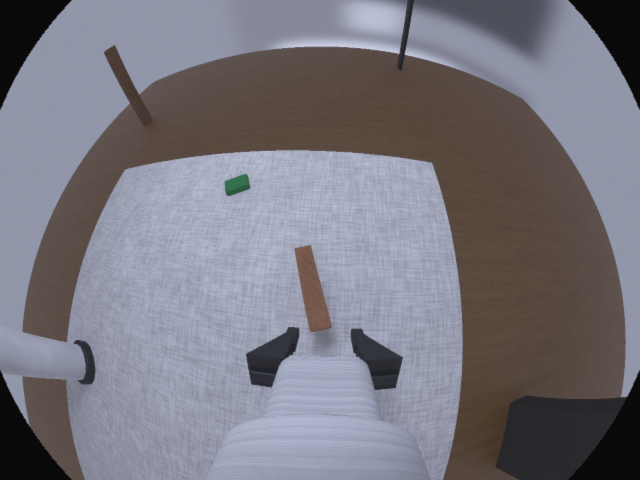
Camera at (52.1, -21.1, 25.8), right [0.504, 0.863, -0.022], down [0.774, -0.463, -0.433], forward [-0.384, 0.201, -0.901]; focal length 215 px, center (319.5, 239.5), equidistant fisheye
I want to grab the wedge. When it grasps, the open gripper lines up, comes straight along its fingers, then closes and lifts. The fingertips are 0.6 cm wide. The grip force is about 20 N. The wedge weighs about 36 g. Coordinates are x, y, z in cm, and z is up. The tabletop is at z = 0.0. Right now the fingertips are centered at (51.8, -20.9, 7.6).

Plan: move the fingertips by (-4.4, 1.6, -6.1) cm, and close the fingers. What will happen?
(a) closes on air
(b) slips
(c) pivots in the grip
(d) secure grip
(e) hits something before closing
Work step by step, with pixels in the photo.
Open fingertips: (298, 292) and (335, 293)
Their height above the table: 1.5 cm
Way in: clear.
The fingers overlap it by 2.7 cm from their tips.
Width at the pads: 2.6 cm
Once gripped, the pads press on it about 10° from head-on.
Weight: about 36 g
Center of mass: (313, 297)
The pads can hold that.
Answer: d

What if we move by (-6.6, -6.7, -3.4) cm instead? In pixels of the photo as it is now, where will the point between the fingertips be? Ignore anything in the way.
(238, 307)

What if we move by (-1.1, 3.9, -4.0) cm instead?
(352, 305)
